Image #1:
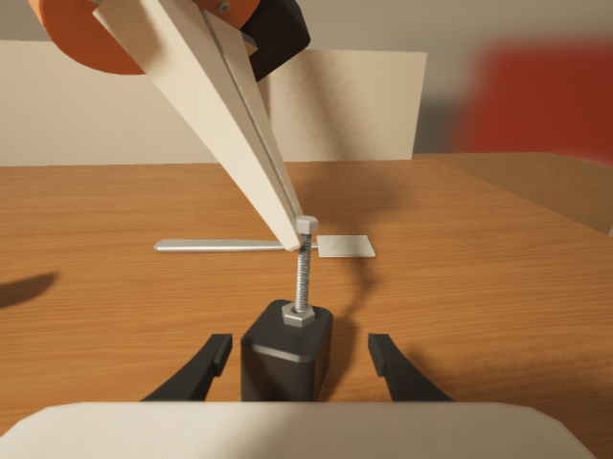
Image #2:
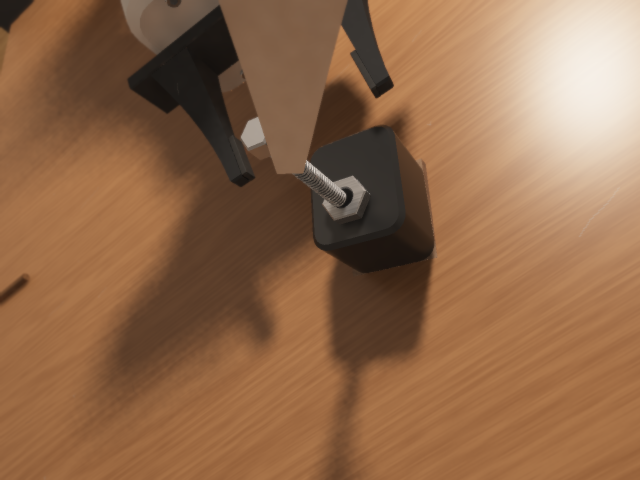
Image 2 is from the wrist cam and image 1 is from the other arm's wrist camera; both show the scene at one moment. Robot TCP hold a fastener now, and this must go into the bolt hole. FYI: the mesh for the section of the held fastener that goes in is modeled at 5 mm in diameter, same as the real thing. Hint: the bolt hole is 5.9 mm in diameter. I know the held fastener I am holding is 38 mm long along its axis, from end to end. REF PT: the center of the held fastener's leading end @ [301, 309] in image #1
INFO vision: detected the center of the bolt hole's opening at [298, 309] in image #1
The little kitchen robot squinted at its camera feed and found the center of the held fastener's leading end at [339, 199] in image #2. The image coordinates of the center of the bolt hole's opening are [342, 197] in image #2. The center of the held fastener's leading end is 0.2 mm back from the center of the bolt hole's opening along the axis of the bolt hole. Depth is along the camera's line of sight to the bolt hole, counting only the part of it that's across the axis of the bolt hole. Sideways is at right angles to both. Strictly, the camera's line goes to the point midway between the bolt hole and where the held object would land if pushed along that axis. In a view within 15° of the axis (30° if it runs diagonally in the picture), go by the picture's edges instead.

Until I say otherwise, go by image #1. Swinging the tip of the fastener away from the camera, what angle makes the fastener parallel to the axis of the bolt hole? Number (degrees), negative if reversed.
0
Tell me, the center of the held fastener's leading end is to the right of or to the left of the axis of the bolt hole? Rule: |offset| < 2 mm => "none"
none
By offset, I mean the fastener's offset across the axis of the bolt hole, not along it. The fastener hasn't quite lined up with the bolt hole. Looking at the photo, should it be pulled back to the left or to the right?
It should be pulled back to the left.
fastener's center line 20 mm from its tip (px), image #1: [303, 263]
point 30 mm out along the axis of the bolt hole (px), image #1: [302, 238]
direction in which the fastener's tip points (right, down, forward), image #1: [-0.06, 0.95, 0.30]
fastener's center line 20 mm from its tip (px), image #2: [300, 167]
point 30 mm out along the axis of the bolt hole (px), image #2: [280, 146]
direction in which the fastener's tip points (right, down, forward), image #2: [0.50, 0.31, 0.81]
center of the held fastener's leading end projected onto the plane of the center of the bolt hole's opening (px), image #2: [339, 199]
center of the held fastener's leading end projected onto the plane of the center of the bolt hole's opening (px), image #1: [301, 309]
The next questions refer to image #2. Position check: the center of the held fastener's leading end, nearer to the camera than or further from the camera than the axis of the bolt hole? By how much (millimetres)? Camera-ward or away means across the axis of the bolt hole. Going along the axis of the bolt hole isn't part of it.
0.5 mm further
